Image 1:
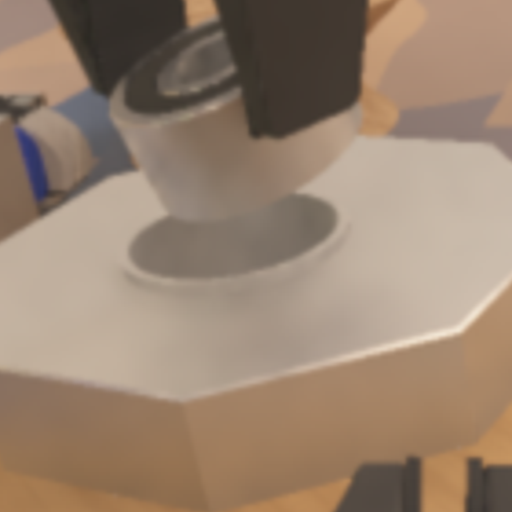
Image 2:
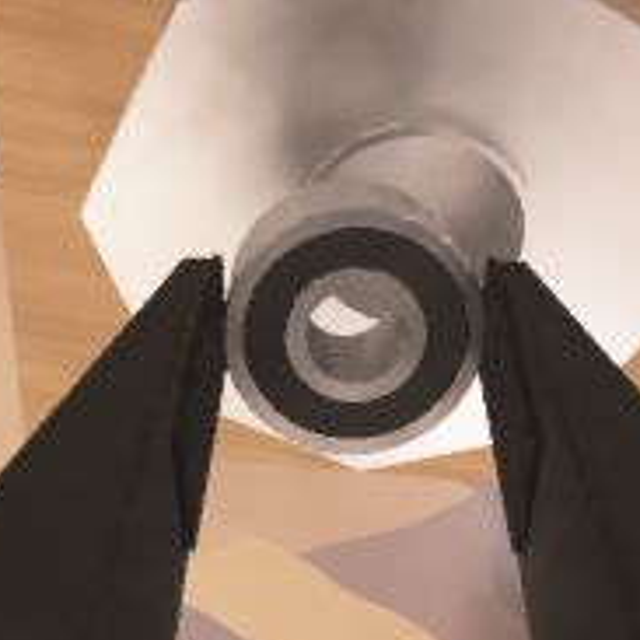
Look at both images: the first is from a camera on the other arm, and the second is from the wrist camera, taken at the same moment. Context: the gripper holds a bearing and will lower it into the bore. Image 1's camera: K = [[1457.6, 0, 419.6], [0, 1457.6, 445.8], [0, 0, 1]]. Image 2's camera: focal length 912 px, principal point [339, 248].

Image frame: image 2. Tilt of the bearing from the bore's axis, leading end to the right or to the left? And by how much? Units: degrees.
left, 5 deg
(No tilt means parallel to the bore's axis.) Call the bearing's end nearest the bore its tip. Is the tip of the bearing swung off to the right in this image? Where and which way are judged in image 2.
No.
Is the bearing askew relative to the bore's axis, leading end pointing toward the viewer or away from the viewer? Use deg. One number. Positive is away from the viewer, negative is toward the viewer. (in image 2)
15
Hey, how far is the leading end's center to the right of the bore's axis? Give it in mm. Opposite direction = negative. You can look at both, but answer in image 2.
-10.5
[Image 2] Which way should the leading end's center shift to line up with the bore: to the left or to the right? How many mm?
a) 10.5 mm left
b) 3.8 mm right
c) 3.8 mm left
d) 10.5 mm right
d
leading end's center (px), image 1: [260, 154]
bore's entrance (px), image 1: [233, 233]
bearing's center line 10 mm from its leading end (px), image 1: [231, 96]
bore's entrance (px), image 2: [414, 236]
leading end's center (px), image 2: [346, 293]
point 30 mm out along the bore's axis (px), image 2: [429, 361]
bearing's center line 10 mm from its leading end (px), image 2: [352, 319]
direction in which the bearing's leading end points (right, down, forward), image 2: [-0.07, -0.28, 0.96]
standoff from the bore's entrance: 14.6 mm
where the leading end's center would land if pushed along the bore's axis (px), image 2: [346, 239]
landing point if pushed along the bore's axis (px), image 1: [278, 245]
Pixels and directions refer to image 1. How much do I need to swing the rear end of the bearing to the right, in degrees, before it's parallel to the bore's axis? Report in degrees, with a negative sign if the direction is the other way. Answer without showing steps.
15
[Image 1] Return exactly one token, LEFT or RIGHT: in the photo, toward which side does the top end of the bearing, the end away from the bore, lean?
LEFT
